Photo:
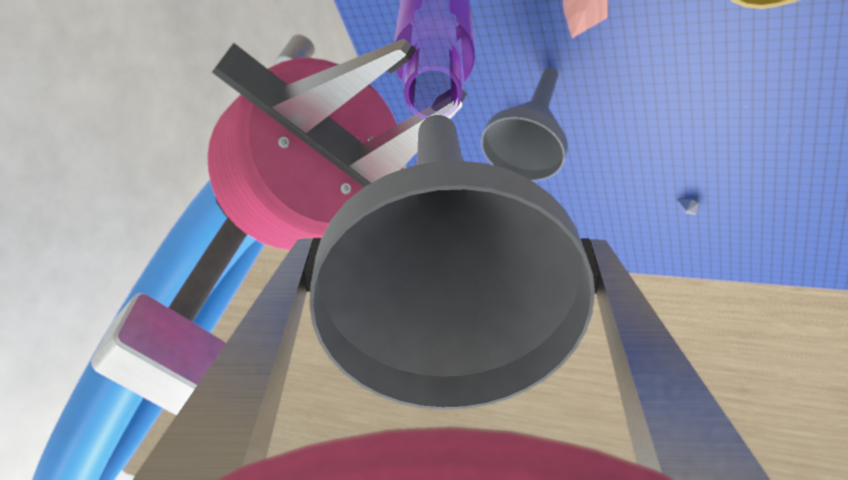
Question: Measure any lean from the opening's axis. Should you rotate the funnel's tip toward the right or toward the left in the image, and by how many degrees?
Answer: Toward the right, 2°
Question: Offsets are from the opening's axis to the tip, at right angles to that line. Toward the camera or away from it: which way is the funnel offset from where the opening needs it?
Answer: Away
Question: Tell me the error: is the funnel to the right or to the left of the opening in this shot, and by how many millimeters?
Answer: To the right, 2 millimeters
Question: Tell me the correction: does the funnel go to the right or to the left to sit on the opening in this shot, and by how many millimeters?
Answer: To the left, 2 millimeters
